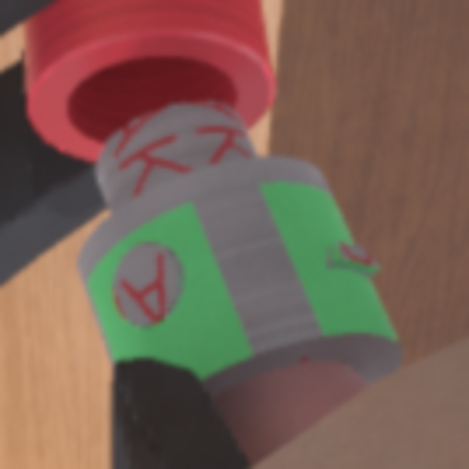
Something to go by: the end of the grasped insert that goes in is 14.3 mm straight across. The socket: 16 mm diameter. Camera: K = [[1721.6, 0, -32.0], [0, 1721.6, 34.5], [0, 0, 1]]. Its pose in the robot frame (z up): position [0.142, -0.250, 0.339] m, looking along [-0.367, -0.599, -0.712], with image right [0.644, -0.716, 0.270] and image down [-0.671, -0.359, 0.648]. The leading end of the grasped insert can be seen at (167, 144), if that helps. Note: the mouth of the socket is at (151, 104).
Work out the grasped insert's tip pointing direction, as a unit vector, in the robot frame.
[0.16, 0.15, -0.98]

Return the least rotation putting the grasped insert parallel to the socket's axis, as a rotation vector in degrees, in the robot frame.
[-10, -9, -3]

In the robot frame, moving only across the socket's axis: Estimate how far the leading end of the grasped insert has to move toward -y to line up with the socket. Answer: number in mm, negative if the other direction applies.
-2

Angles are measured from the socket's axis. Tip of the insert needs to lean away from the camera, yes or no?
Yes

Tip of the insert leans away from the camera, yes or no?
No

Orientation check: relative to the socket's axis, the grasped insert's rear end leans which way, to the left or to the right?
Right

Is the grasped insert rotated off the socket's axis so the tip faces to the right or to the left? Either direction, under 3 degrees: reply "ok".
Left

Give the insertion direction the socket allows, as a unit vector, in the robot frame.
[0.32, -0.03, -0.95]

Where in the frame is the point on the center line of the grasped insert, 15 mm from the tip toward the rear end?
(224, 286)

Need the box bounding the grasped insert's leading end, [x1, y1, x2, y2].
[97, 101, 237, 185]

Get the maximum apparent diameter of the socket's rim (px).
173

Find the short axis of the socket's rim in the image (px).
92

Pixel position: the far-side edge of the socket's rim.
(156, 148)

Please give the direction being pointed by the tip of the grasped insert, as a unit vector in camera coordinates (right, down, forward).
[-0.27, -0.79, 0.55]

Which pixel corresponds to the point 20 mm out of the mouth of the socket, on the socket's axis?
(173, 299)

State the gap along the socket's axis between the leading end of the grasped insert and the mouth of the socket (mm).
4

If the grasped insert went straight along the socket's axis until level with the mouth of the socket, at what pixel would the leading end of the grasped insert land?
(164, 111)

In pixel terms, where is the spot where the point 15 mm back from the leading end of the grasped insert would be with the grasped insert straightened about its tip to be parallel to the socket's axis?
(185, 291)
